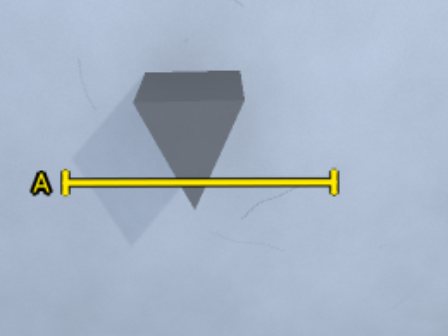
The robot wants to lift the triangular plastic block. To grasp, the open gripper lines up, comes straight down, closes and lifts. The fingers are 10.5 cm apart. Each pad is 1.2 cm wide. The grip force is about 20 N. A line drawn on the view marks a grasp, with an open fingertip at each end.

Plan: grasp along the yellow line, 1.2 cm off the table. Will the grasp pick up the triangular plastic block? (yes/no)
yes
